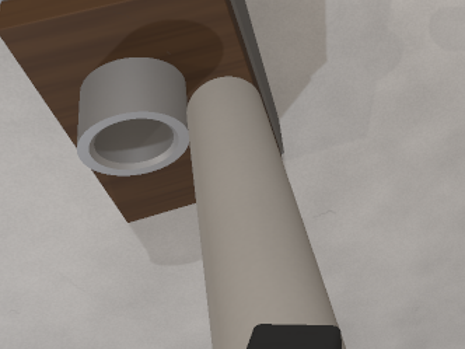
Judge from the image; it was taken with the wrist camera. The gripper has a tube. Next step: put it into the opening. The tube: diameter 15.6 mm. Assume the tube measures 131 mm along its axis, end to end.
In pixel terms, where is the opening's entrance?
(134, 144)
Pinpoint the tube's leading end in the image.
(225, 110)
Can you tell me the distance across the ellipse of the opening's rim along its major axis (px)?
80 px
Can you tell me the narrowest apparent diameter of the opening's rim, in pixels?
44 px
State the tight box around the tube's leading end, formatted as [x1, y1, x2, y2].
[186, 76, 261, 143]
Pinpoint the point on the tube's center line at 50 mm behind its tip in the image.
(256, 250)
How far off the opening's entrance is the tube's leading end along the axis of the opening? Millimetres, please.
3.6 mm
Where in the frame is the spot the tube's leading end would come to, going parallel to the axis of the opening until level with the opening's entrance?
(223, 97)
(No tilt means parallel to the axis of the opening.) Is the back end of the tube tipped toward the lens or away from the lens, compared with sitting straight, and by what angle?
Toward the lens, 26°
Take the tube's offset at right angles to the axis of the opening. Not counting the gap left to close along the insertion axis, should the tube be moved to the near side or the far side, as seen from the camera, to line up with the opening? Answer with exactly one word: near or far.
far
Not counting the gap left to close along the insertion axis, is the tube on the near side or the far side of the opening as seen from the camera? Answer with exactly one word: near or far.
near
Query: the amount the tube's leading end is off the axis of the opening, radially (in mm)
22.5 mm
